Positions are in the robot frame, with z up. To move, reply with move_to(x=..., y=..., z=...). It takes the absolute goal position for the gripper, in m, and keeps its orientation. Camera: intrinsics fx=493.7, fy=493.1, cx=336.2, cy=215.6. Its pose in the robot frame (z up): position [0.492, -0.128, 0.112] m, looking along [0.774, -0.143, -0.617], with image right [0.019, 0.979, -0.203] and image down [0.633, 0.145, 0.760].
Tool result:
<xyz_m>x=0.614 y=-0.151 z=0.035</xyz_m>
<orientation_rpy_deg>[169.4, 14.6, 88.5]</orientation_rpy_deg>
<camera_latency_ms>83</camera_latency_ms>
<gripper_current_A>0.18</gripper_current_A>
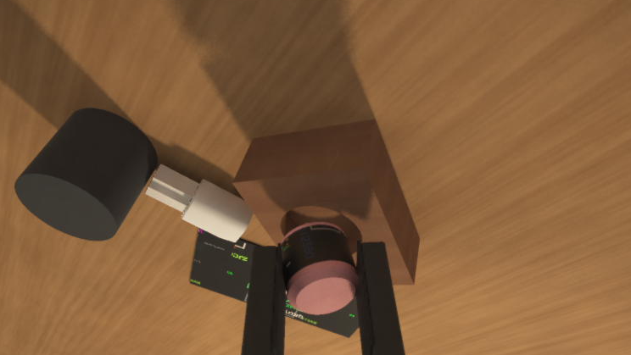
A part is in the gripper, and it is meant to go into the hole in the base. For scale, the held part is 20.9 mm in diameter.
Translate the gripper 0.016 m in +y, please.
move_to(x=0.614, y=-0.135, z=0.035)

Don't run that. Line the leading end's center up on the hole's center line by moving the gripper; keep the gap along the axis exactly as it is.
move_to(x=0.618, y=-0.150, z=0.035)

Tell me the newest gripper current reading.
0.18 A
